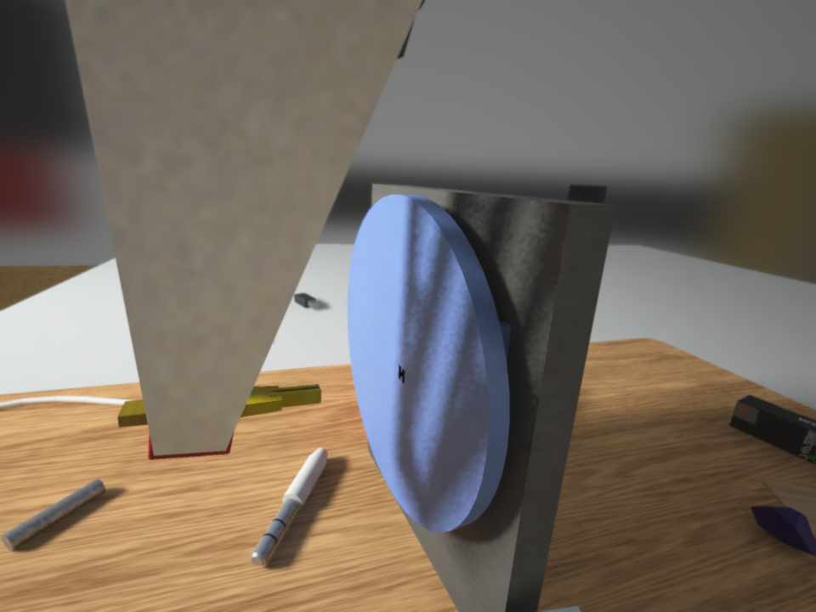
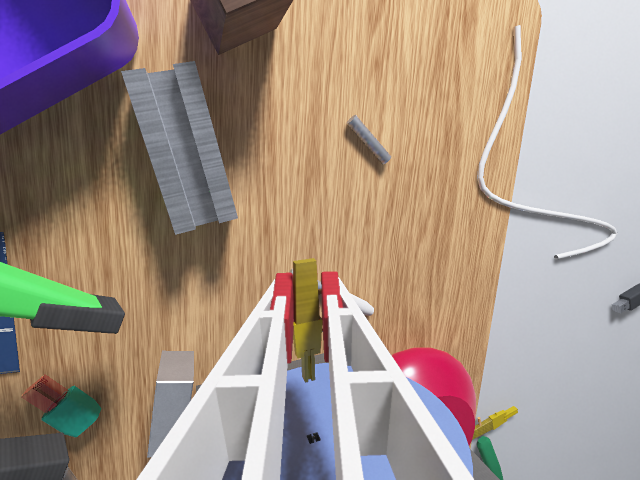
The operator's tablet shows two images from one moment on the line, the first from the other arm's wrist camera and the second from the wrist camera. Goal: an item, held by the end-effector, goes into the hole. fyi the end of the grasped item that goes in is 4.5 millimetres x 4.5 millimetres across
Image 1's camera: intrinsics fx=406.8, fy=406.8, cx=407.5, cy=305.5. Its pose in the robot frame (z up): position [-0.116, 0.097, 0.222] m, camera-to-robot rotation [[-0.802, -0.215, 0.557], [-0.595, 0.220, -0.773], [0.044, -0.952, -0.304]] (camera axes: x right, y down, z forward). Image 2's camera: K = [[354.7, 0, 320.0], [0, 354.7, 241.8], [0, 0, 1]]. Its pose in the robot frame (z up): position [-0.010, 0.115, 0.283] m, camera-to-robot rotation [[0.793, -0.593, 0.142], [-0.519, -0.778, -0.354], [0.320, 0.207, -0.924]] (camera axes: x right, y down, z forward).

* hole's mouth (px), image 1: [401, 374]
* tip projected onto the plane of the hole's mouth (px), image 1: [400, 379]
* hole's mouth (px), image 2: [313, 437]
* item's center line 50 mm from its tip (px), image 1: [135, 412]
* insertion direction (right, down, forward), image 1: [0.91, -0.09, 0.41]
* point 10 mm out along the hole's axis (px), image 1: [374, 379]
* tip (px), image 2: [308, 378]
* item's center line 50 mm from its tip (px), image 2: [305, 268]

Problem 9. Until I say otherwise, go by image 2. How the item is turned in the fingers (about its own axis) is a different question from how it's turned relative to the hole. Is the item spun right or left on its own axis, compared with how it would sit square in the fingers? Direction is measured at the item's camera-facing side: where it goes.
right

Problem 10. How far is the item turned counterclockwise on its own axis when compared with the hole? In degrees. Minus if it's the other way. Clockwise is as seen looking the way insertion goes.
2

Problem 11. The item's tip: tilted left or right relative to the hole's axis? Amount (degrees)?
left, 3 degrees

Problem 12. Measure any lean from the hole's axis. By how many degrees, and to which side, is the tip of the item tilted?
3° to the left
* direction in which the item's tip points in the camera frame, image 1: [0.92, -0.02, 0.39]

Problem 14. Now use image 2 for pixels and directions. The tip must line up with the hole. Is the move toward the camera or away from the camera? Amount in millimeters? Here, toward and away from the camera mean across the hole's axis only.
toward, 2 mm

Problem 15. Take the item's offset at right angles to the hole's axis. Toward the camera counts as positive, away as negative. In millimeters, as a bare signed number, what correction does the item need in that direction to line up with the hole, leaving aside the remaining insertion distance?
2
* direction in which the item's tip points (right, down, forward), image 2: [0.02, 0.96, 0.29]
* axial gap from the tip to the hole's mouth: 28 mm
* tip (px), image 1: [319, 393]

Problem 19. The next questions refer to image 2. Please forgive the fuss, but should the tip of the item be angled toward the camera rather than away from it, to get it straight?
Yes

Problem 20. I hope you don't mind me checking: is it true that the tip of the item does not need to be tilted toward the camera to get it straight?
No
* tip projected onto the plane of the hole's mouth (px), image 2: [313, 433]
